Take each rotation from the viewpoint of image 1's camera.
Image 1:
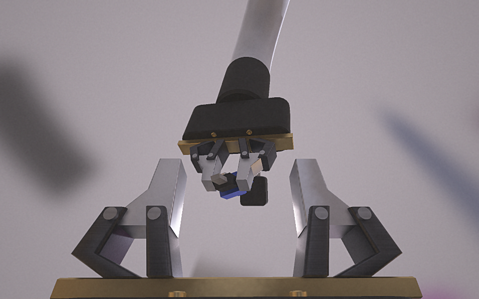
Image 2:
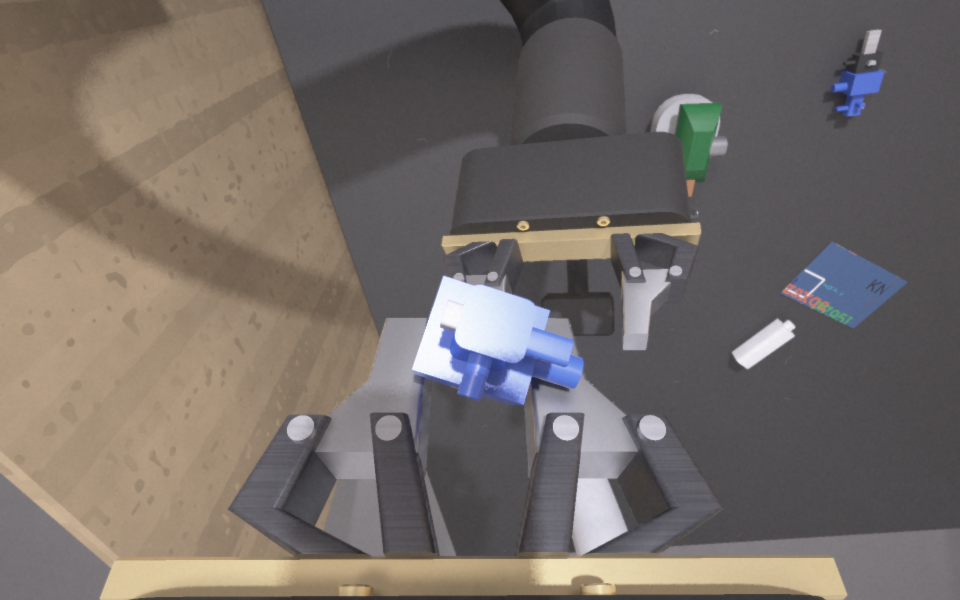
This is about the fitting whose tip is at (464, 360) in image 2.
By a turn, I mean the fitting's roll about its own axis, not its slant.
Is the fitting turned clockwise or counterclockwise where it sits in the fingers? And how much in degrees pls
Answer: Counterclockwise, 17°
